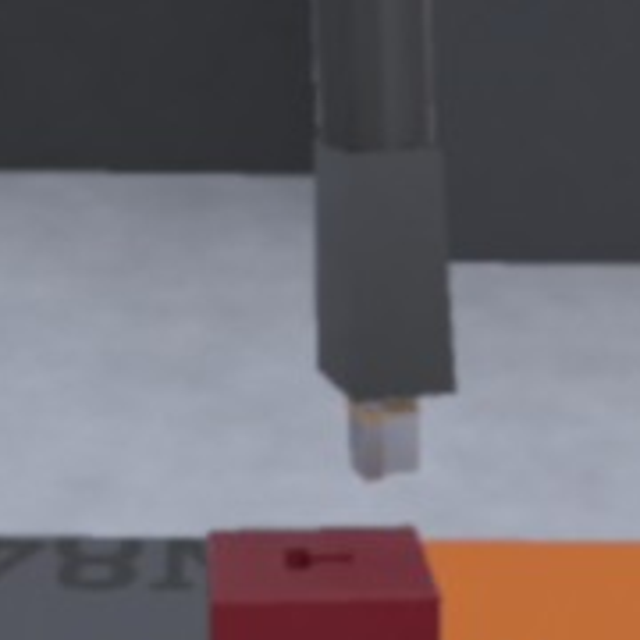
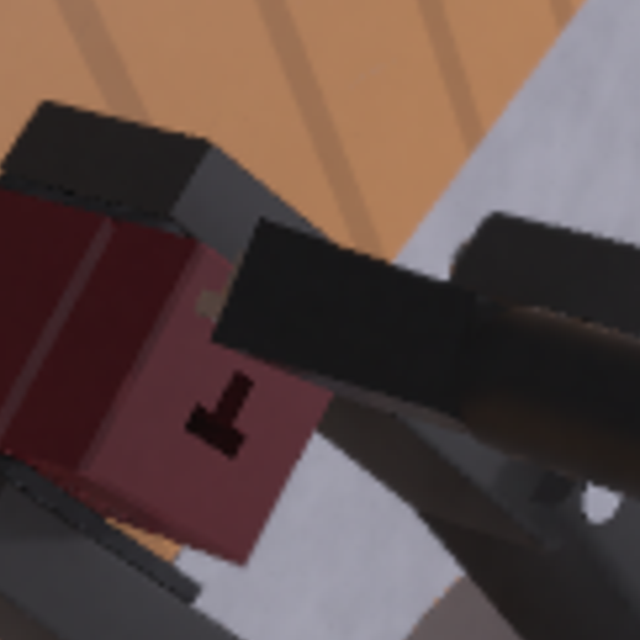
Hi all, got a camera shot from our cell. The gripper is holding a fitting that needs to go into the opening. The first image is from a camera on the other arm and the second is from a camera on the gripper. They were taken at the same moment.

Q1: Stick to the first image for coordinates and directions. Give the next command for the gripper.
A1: Tilt the fitting's rear end 2° right, pivoting on its tip. Roll it 9° clockwise, as seen from its rear end. Move the fitting 4.7 mm left and 7.6 mm closer to the camera. Then guide it straight in.
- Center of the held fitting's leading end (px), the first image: (387, 471)
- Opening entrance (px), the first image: (318, 558)
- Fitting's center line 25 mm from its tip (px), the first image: (374, 107)
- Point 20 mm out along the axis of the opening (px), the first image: (317, 262)
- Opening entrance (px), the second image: (227, 410)
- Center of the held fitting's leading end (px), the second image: (234, 288)
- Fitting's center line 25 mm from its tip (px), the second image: (550, 390)
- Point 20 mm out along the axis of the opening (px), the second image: (473, 486)
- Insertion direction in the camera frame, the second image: [-0.82, -0.20, 0.54]
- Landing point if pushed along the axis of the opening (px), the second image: (189, 275)
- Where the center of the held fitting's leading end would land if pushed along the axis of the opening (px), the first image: (387, 524)
